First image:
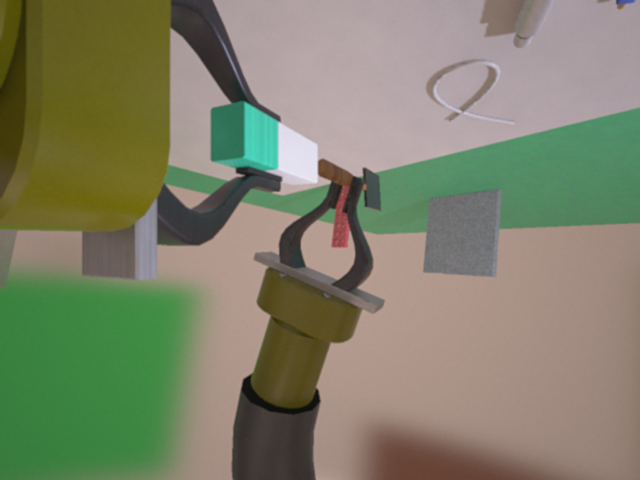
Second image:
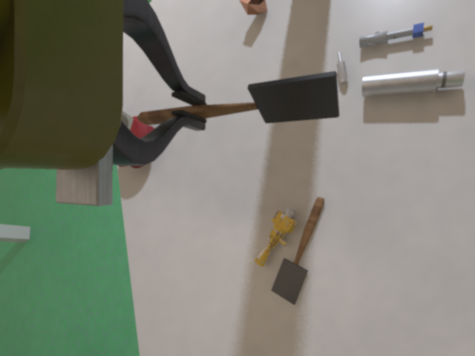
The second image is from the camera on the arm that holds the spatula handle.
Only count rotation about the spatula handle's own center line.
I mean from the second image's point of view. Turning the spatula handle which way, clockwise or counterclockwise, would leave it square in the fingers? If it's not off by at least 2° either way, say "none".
Counterclockwise
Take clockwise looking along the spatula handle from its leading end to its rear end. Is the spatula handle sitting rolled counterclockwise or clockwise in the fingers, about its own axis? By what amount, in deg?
22.5° counterclockwise
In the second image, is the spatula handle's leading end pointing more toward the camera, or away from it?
Away
